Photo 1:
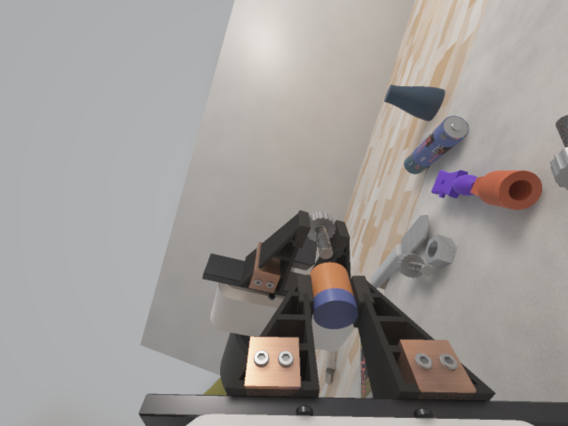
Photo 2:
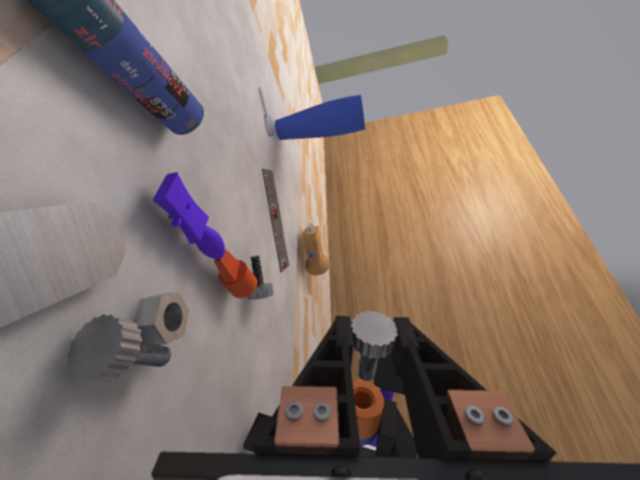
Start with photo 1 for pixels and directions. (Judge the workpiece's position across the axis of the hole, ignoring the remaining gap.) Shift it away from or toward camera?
Away
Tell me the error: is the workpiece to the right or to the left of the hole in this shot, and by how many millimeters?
To the right, 1.2 millimeters
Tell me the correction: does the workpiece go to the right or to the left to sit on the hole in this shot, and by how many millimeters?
To the left, 1.2 millimeters
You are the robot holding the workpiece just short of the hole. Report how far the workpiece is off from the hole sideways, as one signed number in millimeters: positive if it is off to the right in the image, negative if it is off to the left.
+1.2 mm
